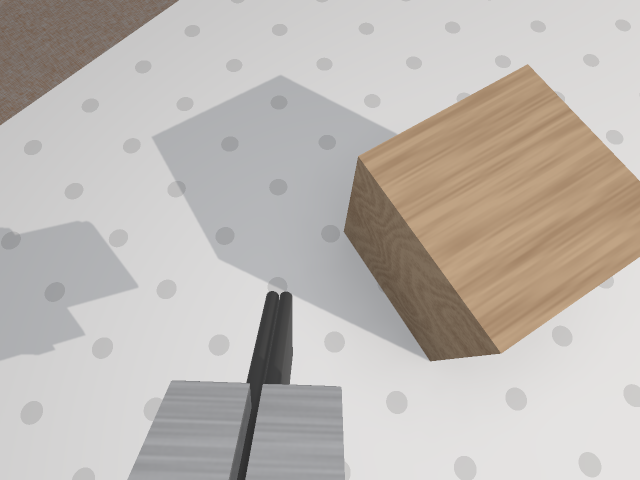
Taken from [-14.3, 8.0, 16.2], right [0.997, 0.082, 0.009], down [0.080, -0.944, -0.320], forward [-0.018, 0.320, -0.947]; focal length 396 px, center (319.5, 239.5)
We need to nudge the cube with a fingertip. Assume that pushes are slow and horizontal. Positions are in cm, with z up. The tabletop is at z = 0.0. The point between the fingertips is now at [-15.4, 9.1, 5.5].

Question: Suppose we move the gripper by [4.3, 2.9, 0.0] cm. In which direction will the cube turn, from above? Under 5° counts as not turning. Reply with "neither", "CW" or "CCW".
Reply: neither
